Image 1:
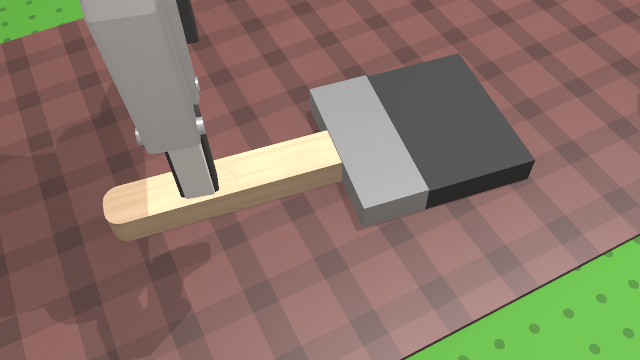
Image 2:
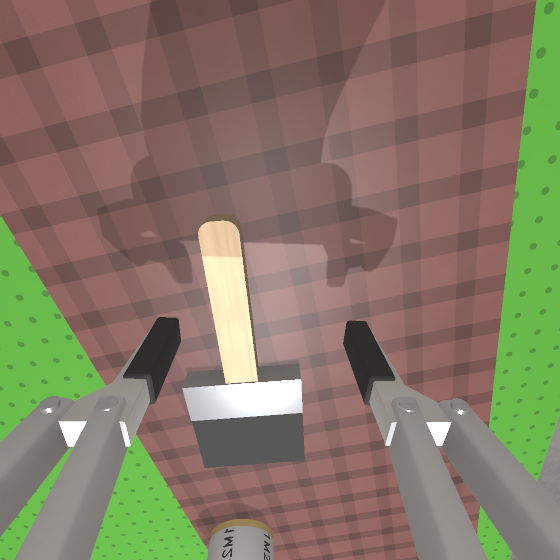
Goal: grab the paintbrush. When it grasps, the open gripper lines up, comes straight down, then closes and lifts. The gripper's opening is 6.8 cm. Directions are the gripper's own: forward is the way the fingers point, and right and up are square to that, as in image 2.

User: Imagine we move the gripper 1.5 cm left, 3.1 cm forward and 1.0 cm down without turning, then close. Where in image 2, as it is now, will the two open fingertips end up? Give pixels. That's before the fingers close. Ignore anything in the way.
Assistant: (167, 310) and (300, 313)

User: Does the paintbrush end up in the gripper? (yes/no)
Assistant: yes
